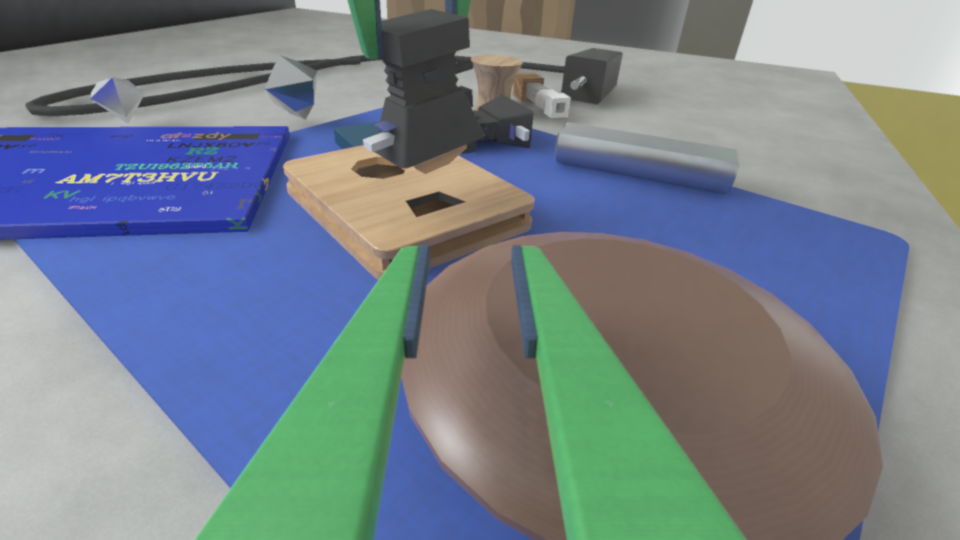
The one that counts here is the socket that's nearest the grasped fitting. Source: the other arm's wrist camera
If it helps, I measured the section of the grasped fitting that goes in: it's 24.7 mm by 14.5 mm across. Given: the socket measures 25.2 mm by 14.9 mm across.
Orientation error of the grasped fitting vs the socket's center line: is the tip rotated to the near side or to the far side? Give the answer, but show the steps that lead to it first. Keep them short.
Tip at (432, 166)
50 mm back along its center line: (417, 32)
If it were straight, that would be at (432, 29)
The difference has a component of 1.9 px to the near side
At about 0.5 px/mm, that's 1.9 / 0.5 = 3.8 mm
Its top leans asin(3.8 / 50) = 4° that way, so its tip points to the far side
Answer: Far side
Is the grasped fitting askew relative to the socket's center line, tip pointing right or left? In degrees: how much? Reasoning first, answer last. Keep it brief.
Tip at (432, 166)
50 mm back along its center line: (417, 32)
If it were straight, that would be at (432, 29)
The difference has a component of 15.0 px left
At about 2.94 px/mm, that's 15.0 / 2.94 = 5.1 mm
Its top leans asin(5.1 / 50) = 6° that way, so its tip points right
Answer: Right, 6°
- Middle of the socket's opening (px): (432, 202)
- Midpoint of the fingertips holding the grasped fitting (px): (415, 49)
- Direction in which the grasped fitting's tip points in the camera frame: [0.05, 0.78, 0.62]
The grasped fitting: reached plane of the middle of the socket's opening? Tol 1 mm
No
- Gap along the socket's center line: 16.2 mm
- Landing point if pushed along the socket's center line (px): (432, 202)
